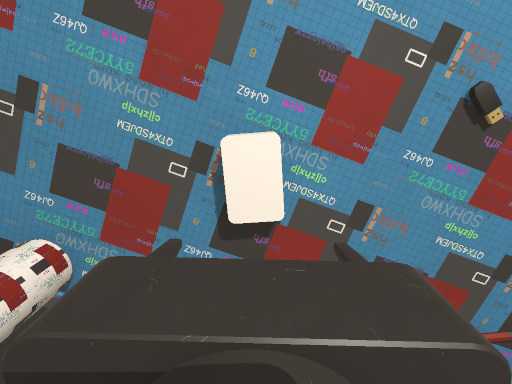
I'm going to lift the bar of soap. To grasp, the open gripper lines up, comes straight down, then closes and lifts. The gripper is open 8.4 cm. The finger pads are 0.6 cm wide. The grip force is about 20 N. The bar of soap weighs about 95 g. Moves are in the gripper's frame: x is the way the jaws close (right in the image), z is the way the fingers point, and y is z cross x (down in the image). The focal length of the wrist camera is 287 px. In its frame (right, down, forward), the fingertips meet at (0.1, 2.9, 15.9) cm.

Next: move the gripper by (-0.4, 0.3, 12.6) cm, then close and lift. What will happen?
It's held firmly, and lifts cleanly.

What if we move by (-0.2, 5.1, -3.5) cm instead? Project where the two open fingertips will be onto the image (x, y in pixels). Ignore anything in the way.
(164, 370) and (338, 375)

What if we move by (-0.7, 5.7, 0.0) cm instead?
(174, 328) and (313, 332)

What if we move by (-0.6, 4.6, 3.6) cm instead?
(190, 279) and (307, 282)

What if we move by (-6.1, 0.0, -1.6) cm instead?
(52, 253) and (218, 257)

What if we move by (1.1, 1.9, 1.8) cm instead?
(208, 258) and (341, 261)

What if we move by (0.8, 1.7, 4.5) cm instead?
(210, 239) and (327, 241)

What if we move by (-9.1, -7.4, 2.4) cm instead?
(27, 102) and (174, 105)

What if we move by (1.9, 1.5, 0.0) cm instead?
(216, 268) and (365, 271)
